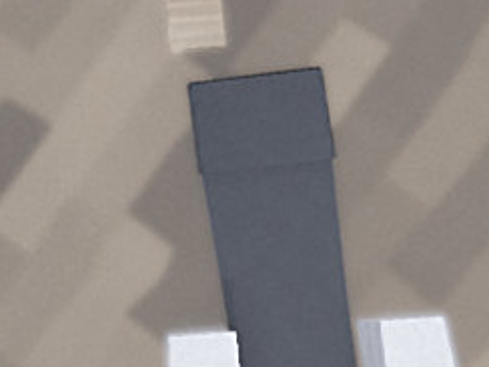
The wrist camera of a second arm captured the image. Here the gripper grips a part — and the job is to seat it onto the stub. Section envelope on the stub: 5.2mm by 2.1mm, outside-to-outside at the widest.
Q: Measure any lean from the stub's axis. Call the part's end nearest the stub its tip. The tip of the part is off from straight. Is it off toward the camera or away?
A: toward
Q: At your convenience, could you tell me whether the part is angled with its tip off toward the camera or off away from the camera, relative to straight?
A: Toward
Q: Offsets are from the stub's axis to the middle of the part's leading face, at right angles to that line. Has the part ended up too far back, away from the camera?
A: No
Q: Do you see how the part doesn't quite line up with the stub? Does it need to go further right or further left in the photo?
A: It needs to go further left.
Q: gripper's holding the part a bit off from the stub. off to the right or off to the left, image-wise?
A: to the right
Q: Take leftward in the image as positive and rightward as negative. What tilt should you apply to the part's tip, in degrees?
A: -2°
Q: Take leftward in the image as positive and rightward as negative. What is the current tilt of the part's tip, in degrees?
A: 2°
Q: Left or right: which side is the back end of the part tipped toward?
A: Right
